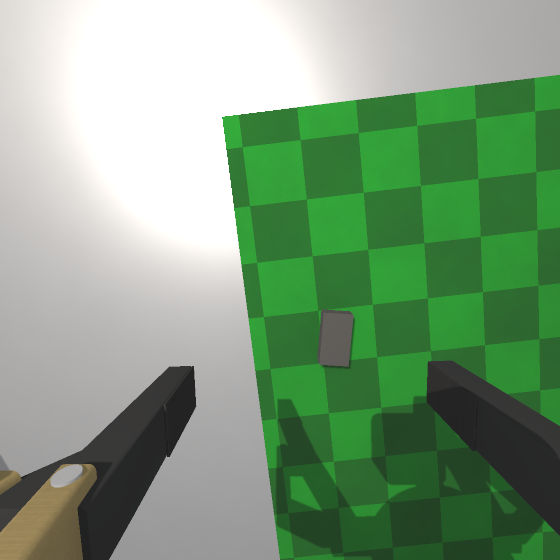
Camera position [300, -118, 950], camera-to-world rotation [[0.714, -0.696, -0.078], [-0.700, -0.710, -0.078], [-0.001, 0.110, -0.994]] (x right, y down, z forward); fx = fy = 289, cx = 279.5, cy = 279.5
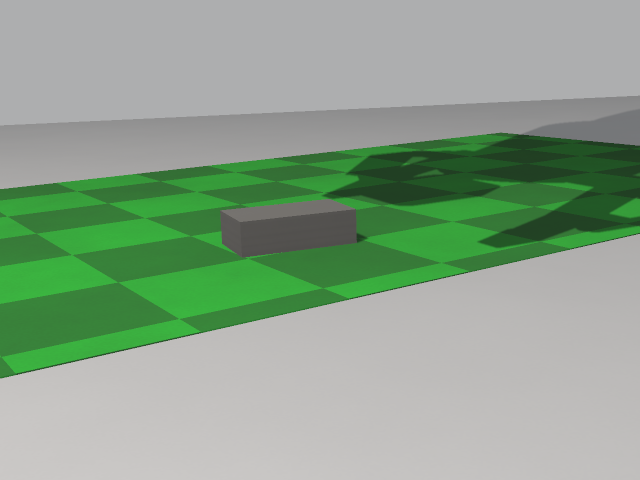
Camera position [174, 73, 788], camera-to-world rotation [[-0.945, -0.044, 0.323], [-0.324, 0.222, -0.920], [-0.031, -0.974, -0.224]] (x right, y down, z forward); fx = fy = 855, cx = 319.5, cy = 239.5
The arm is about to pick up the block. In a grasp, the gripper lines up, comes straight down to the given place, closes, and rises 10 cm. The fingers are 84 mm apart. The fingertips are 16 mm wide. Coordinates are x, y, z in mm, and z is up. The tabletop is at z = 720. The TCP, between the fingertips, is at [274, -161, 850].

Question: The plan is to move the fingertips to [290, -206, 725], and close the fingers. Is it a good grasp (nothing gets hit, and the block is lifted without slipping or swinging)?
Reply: Yes

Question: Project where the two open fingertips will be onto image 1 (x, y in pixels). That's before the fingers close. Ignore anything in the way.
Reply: [295, 337] and [400, 334]
